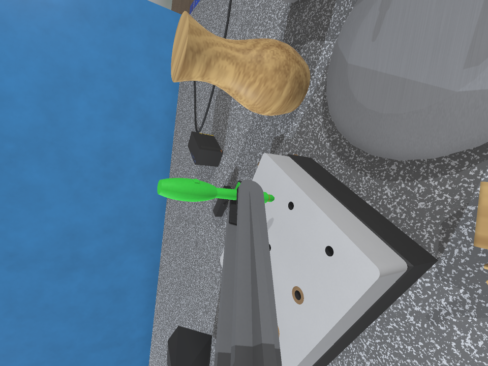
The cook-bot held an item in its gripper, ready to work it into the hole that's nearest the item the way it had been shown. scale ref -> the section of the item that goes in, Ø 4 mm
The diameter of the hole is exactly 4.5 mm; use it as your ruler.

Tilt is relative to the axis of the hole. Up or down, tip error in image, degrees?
Down 3°
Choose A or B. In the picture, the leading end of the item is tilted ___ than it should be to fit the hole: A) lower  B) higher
A
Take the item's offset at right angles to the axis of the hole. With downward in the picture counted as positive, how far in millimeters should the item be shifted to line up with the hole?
+3.7 mm
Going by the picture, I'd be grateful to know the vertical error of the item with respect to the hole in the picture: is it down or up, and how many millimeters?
Up, 3.7 mm
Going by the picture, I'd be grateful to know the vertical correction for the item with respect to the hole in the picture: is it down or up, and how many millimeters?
Down, 3.7 mm
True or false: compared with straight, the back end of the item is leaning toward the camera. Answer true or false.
true
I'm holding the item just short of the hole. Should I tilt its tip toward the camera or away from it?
Toward the camera.
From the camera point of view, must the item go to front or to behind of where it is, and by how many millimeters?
To front, 2.5 mm
